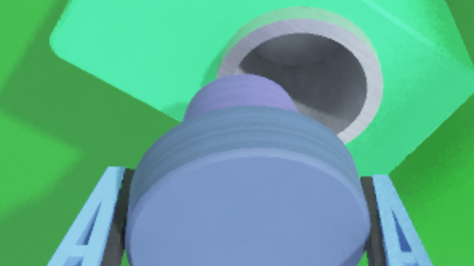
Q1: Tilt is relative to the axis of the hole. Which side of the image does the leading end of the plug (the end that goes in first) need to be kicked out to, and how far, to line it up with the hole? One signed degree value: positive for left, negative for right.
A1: -5°
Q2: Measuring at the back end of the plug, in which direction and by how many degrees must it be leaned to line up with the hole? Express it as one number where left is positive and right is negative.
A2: +5°
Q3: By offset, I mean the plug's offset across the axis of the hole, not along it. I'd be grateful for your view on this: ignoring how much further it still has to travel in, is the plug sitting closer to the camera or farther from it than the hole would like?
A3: farther
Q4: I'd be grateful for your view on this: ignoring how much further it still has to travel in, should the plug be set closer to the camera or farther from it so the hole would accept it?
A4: closer
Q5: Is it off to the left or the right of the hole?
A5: left
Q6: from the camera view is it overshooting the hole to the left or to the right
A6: to the left
